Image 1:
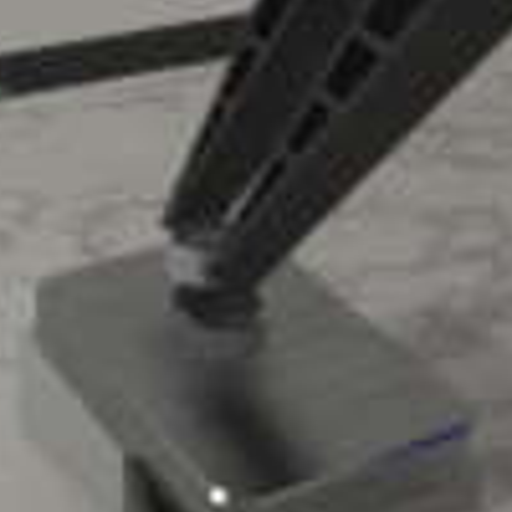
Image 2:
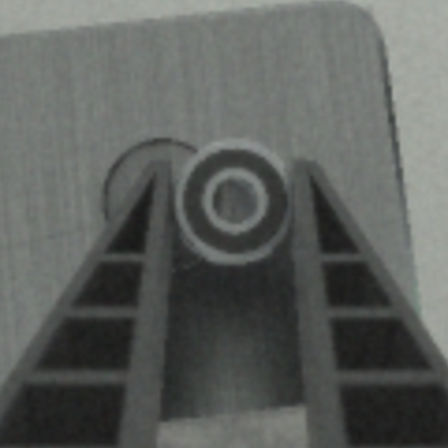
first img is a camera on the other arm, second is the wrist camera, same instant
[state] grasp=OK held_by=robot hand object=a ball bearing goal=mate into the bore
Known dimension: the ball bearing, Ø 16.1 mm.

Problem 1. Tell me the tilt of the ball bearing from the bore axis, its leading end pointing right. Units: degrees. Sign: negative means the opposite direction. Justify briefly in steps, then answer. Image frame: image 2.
Leading end at [229, 204]
10 mm back along its center line: [237, 199]
If it were straight, that would be at [229, 199]
The difference has a component of 7.7 px right
At about 7.8 px/mm, that's 7.7 / 7.8 = 1.0 mm
Its back end leans asin(1.0 / 10) = 6° that way, so its leading end points left
Answer: -6
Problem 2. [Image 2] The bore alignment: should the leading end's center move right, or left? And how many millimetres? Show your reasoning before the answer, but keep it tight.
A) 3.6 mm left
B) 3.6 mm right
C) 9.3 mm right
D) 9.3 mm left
Leading end at [229, 204], bore at [162, 198]
Gap along the axis ≈ 2.5 mm
Pushed straight in, it lands at [229, 205]
Its miss has a component of 67.7 px right
Scale that way ≈ 7.28 px/mm
Offset = 67.7 / 7.28 = 9.3 mm
Answer: D
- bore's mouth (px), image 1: [220, 302]
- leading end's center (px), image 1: [204, 267]
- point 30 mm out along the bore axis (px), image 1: [238, 168]
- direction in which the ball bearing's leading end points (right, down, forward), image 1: [0.04, 0.84, 0.53]
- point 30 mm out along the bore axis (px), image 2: [148, 183]
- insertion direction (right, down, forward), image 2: [0.00, 0.17, 0.99]
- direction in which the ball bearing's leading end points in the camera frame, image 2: [-0.10, 0.17, 0.98]
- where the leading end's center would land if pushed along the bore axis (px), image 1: [203, 277]
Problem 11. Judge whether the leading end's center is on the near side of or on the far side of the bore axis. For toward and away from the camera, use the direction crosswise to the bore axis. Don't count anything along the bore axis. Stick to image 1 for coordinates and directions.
far side
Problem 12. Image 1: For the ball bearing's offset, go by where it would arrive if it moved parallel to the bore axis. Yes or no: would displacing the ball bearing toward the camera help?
Yes
